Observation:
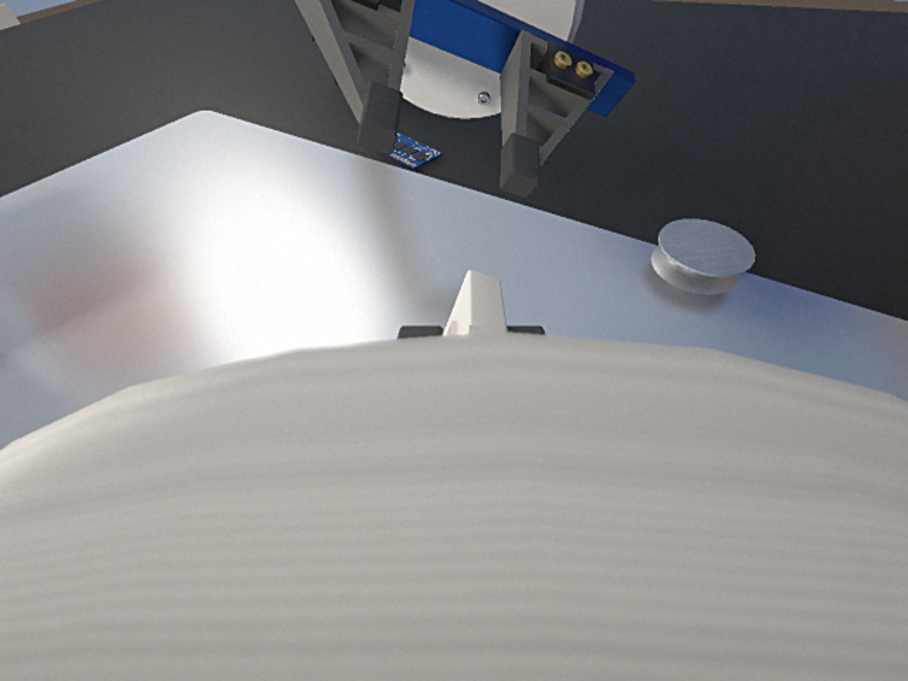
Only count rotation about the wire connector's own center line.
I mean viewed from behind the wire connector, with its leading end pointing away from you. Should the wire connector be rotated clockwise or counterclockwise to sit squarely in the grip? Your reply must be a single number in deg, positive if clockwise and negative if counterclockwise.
-19.0

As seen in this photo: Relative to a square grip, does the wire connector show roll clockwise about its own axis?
Yes

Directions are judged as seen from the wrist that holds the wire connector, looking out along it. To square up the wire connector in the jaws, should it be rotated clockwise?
No
